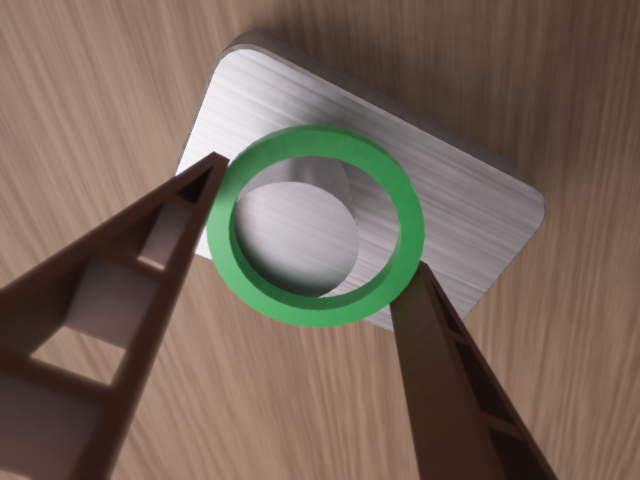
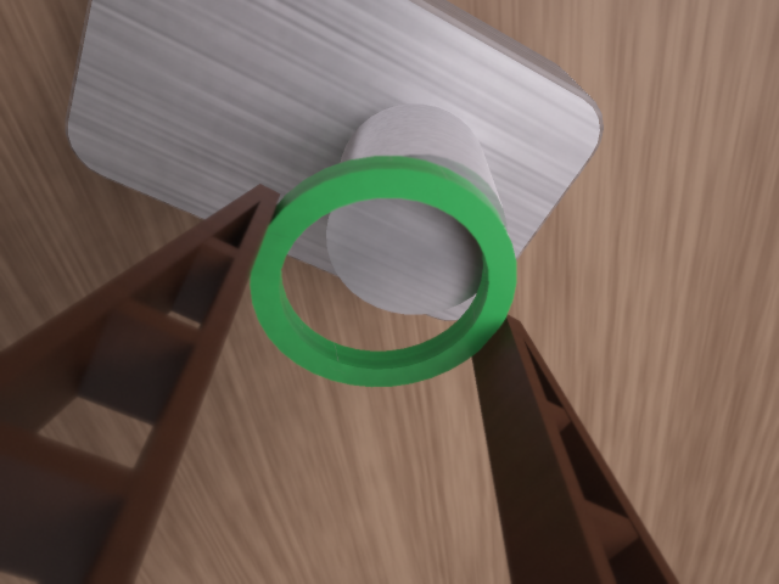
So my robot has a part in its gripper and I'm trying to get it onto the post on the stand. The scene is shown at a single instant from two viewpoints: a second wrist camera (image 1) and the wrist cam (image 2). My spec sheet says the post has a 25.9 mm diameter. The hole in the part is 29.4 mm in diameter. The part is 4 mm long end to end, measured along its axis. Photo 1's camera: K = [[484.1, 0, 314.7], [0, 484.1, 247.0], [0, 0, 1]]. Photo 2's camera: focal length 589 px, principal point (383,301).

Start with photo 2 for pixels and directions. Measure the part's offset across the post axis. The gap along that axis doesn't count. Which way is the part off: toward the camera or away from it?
Away from the camera, 5 mm.
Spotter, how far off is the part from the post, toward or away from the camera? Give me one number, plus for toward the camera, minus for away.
-5 mm
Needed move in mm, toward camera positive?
5 mm
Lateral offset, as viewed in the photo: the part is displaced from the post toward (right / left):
Left
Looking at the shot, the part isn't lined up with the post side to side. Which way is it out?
Left
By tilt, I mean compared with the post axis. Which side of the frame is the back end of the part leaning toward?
Right
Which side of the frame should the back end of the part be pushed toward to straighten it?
Left
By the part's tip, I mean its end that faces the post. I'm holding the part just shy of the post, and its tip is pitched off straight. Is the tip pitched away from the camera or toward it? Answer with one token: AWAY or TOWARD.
TOWARD
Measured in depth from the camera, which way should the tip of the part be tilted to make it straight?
Away from the camera
